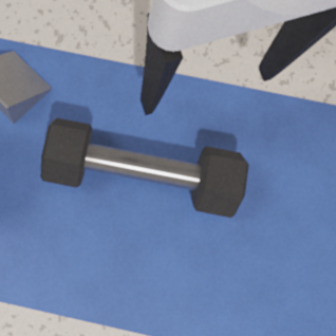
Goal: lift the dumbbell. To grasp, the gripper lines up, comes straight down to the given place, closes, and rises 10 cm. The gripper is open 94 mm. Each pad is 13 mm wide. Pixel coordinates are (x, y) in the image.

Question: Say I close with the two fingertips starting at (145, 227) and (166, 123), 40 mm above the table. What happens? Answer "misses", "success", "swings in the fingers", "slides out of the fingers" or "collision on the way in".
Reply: misses
